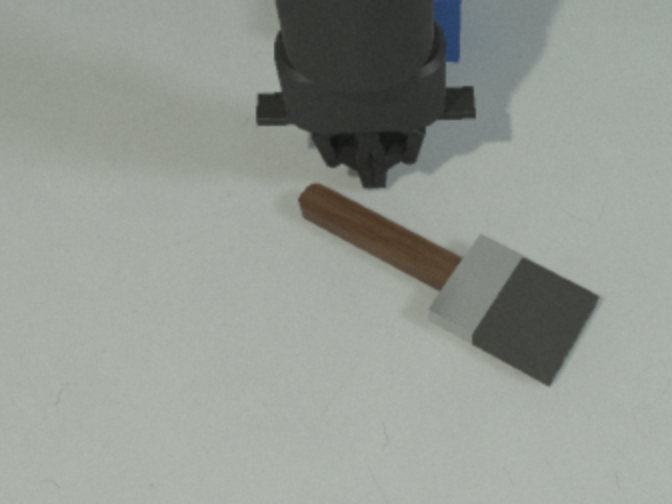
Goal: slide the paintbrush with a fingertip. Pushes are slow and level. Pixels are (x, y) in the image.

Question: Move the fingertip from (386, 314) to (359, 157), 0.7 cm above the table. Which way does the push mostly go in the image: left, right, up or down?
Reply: up

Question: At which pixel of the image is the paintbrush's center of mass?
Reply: (463, 281)

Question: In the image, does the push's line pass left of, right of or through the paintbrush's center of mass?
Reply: Left of it

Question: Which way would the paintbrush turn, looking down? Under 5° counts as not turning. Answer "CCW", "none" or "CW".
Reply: CW
